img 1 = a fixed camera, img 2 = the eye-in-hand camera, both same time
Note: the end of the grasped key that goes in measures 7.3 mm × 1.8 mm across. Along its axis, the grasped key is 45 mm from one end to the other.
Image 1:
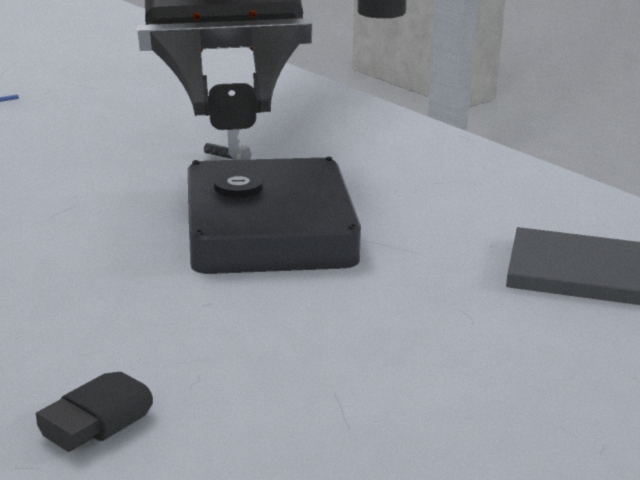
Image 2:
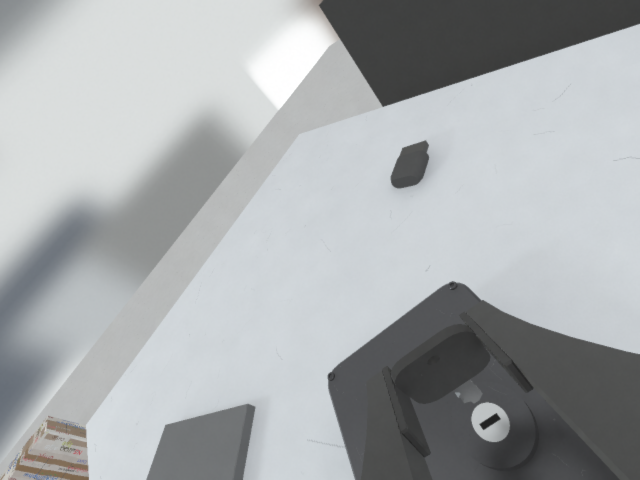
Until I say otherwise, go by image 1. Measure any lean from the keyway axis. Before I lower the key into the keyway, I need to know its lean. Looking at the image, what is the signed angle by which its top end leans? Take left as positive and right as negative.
2°
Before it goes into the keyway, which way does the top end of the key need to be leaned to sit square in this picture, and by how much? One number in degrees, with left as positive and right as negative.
-2°
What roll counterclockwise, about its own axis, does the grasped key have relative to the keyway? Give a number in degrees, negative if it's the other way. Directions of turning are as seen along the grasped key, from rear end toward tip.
0
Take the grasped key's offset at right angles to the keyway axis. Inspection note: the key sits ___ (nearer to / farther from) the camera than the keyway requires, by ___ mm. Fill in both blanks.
Nearer to, 2.7 mm
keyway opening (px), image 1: (238, 180)
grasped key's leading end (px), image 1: (235, 157)
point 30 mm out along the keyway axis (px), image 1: (237, 133)
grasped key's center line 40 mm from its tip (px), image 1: (231, 92)
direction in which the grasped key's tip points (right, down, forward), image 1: [0.01, 0.90, 0.43]
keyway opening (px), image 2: (490, 421)
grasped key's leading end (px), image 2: (474, 399)
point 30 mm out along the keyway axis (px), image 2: (460, 396)
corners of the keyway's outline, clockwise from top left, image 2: (479, 424), (496, 412), (501, 419), (483, 430)
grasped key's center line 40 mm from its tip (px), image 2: (430, 355)
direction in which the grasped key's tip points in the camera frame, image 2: [0.59, 0.59, 0.55]
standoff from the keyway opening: 15.8 mm
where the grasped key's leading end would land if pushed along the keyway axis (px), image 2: (489, 412)
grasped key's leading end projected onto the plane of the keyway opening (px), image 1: (235, 182)
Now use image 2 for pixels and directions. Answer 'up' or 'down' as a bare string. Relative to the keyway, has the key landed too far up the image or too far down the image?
up
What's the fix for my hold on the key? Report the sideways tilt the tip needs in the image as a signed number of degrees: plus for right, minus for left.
2°
